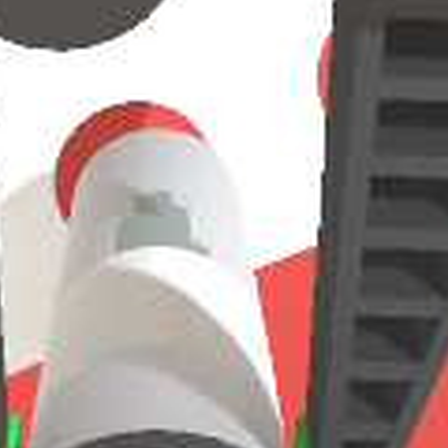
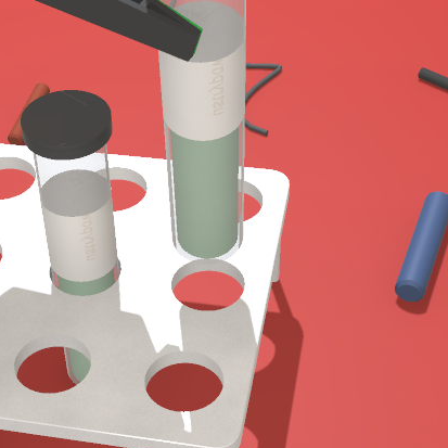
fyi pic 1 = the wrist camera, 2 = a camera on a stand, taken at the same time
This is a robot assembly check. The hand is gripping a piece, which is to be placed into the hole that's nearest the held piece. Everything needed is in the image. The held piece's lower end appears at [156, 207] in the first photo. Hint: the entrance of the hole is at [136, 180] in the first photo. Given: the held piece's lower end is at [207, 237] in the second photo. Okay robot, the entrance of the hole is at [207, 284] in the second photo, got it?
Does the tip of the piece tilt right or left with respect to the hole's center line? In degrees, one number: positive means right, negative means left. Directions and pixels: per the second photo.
0
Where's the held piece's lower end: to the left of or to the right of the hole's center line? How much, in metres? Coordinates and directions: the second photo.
0.000 m
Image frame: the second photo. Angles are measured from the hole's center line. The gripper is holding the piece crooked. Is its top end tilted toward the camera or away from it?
toward
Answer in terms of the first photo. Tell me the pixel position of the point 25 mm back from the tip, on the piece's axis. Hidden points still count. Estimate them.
[156, 250]
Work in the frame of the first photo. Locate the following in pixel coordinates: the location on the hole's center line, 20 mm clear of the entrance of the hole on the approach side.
[151, 200]
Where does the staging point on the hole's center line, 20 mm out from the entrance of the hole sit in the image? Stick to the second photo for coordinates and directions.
[207, 247]
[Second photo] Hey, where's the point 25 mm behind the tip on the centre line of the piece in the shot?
[206, 195]
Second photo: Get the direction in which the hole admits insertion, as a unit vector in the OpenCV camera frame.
[0.06, 0.67, 0.74]
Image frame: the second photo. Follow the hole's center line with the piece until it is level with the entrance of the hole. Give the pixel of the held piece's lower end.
[208, 284]
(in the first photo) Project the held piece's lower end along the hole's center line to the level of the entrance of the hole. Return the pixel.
[136, 181]
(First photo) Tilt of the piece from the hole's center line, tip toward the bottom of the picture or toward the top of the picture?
up
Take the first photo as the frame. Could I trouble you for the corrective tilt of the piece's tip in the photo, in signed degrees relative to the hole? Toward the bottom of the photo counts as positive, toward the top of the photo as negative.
+5°
